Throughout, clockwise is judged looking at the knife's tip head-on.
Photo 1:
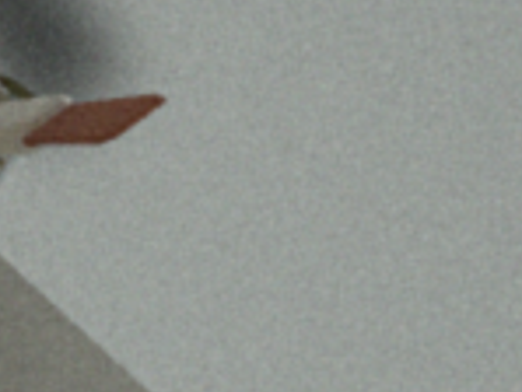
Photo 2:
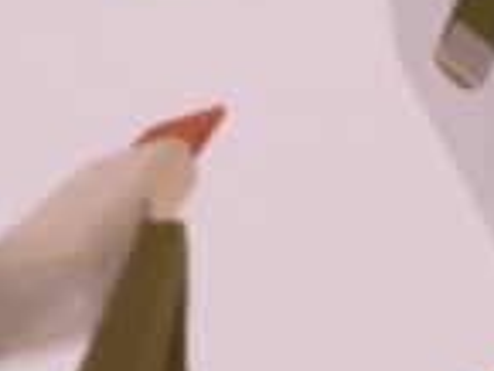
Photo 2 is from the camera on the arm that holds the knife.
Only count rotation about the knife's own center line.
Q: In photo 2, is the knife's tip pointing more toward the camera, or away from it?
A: away
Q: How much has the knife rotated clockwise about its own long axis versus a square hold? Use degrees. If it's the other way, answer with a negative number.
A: 18
